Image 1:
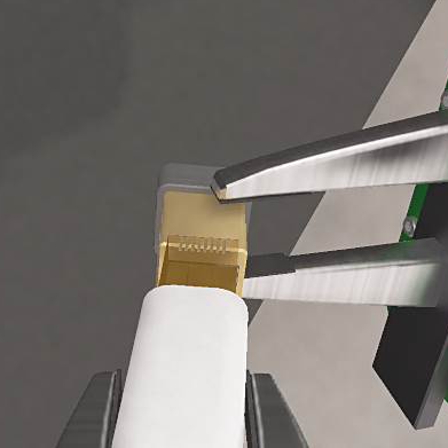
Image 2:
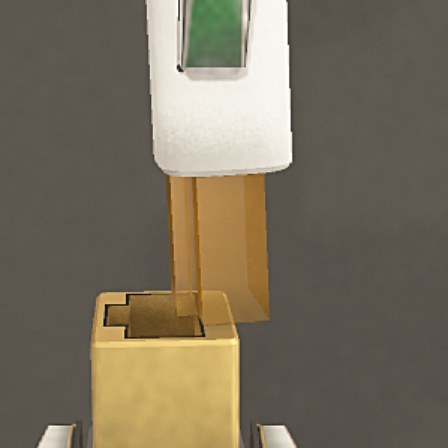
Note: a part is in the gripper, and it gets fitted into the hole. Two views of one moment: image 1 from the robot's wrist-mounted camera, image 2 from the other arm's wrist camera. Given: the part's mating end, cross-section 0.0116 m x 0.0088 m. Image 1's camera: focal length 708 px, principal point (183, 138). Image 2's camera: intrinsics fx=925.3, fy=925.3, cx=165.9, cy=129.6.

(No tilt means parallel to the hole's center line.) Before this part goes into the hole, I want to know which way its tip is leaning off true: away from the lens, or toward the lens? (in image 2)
Toward the lens
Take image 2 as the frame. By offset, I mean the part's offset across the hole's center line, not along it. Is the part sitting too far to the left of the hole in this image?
No
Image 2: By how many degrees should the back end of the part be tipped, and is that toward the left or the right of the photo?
2°, toward the right.
